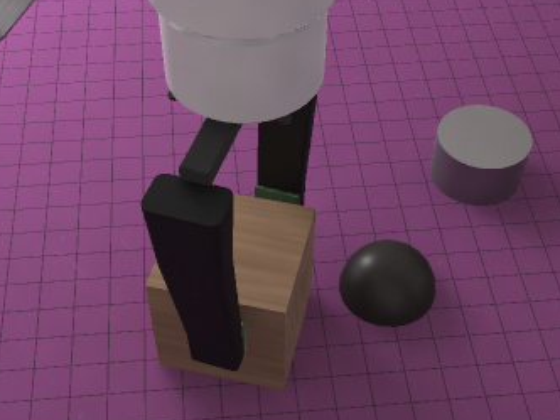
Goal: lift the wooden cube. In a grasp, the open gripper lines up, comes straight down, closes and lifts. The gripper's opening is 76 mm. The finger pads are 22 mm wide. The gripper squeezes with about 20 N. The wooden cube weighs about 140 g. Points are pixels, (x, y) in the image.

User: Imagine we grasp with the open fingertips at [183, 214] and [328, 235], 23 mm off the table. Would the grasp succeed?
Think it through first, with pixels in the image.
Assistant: Way in: clear.
Between the pads: nothing. They close 5 mm to the side of it.
Answer: No
